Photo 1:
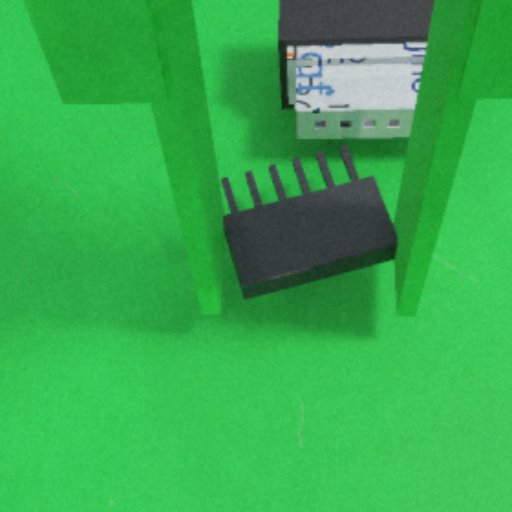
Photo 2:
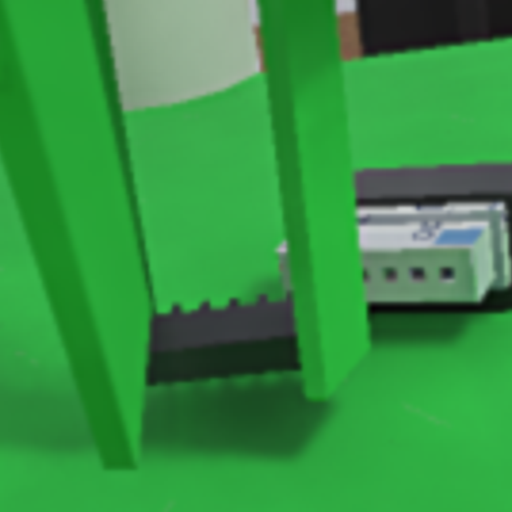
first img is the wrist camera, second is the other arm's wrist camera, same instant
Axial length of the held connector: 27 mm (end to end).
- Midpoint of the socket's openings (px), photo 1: [381, 124]
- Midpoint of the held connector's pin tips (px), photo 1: [283, 163]
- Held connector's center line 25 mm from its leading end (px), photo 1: [318, 265]
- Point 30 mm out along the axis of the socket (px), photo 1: [384, 251]
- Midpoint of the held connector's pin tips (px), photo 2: [249, 300]
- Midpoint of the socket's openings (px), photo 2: [375, 276]
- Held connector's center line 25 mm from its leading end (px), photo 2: [236, 355]
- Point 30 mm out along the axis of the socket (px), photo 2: [317, 348]
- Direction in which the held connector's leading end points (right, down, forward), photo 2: [0.09, -0.50, 0.86]
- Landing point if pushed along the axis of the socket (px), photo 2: [267, 279]
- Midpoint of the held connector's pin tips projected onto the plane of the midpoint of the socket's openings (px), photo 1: [284, 127]
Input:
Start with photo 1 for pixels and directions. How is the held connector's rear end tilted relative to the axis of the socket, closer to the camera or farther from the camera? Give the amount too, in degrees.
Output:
Closer, 1 degree
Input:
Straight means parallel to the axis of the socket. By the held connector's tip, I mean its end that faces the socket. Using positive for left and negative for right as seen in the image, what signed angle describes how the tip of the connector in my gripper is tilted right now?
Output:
17°
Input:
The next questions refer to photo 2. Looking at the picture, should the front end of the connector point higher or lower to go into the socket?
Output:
higher
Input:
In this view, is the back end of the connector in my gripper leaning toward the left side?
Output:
No
